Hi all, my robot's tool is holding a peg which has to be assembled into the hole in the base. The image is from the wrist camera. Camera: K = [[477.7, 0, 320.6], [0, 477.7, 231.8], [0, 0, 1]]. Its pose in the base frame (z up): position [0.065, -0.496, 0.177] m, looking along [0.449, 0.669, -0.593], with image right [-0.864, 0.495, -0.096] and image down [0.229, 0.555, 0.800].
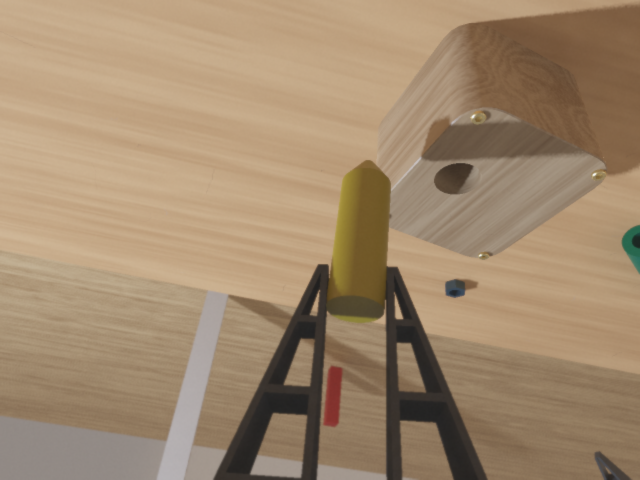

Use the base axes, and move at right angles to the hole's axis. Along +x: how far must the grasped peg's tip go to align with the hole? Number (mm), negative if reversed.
-23.1
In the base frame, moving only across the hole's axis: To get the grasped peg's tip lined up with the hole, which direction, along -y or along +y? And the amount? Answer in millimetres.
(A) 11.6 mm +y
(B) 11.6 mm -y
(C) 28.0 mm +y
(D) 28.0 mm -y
C
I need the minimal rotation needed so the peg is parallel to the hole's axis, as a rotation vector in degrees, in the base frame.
[0, -2, 0]
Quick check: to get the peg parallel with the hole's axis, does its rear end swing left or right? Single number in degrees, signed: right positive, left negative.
2
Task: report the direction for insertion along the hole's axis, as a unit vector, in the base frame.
[0.00, 0.00, -1.00]
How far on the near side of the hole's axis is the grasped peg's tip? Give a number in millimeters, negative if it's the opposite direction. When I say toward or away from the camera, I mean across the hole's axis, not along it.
18.5
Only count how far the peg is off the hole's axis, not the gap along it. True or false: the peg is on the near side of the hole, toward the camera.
True
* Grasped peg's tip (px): (368, 163)
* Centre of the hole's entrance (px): (457, 179)
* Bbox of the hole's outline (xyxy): [433, 163, 481, 194]
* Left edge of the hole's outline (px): (433, 180)
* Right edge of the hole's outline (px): (481, 178)
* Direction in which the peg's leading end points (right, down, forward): [0.12, -0.81, 0.58]
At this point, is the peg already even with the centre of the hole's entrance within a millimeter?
No
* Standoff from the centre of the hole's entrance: 7.8 mm
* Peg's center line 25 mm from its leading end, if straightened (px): (365, 220)
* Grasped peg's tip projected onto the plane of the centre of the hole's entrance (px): (369, 148)
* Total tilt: 2°
